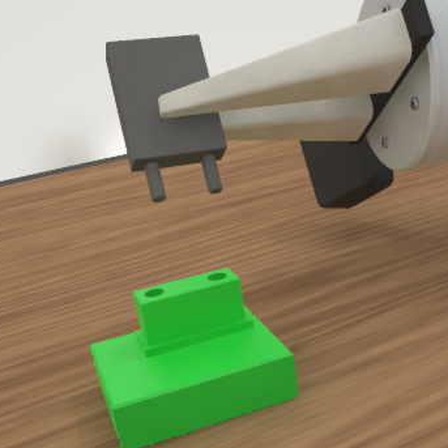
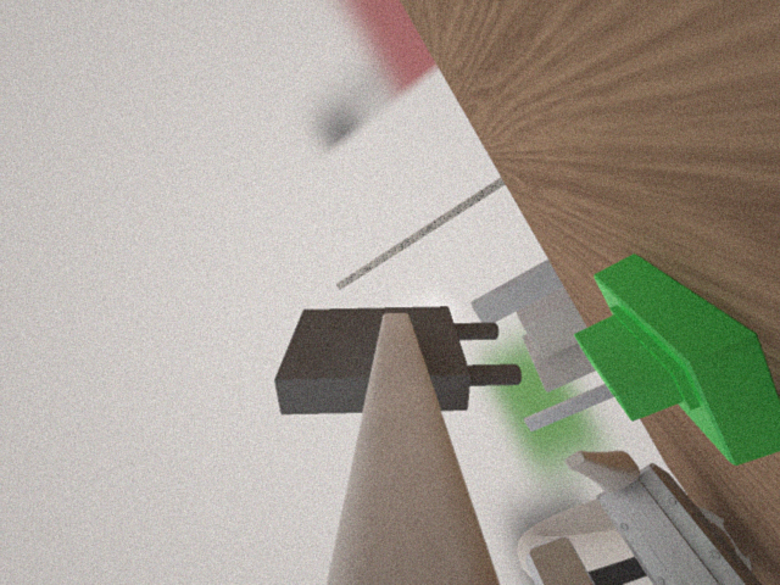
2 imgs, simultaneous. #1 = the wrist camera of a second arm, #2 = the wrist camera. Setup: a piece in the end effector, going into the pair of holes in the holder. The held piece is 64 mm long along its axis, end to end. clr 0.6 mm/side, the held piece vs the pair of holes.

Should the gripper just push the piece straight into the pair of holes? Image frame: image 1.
No. Tilt the piece's tail end 3° right and 34° to the near side, pivoting on its leading end. Shift the piece 6.1 mm left and 39.0 mm to the near side. Then push it straight in.
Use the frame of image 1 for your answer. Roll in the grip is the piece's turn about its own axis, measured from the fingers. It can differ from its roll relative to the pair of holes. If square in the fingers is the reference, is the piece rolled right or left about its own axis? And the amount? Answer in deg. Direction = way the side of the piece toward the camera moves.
Right, 7°
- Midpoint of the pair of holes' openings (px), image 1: (186, 284)
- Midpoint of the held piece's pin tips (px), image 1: (188, 195)
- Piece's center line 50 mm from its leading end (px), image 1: (159, 77)
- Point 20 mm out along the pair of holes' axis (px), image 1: (176, 228)
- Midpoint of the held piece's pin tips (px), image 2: (507, 350)
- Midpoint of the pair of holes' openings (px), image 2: (599, 373)
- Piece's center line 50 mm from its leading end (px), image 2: (338, 354)
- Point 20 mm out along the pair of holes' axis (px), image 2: (545, 397)
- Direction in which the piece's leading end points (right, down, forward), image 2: [1.00, -0.02, 0.00]
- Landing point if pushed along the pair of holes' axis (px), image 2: (571, 318)
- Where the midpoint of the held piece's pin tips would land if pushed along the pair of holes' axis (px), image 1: (196, 245)
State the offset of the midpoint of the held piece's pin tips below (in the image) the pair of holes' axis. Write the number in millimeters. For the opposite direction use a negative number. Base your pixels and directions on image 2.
-18.1
